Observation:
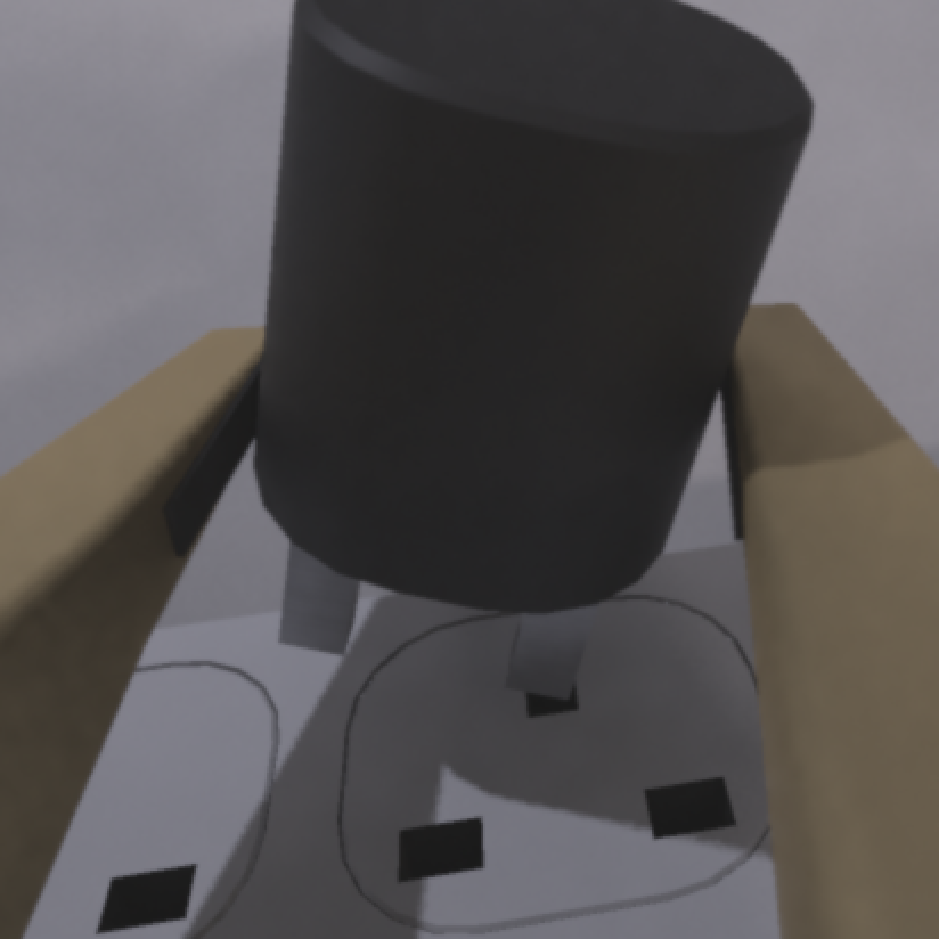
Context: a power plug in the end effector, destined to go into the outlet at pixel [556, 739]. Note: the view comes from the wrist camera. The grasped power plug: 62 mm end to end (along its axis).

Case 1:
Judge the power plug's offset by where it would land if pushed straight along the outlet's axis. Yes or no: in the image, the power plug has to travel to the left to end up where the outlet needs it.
No

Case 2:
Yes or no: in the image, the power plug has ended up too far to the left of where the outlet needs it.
Yes

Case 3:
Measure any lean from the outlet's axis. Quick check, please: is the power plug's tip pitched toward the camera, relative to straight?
No

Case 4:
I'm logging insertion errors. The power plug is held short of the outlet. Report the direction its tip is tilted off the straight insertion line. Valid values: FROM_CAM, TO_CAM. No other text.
FROM_CAM

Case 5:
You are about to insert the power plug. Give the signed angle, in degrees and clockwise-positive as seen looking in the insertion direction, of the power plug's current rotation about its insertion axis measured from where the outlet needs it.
+10.3°

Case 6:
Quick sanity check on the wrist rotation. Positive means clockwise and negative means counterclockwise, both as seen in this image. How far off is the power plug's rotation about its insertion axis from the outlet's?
10.3°

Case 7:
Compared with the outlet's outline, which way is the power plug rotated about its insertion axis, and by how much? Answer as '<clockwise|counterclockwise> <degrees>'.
clockwise 10.3

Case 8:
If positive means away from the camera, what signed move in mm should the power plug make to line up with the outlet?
-17.3 mm

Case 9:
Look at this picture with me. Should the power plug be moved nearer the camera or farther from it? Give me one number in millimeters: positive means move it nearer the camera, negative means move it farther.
+17.3 mm

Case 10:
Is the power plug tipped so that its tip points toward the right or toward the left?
Its tip points toward the left.
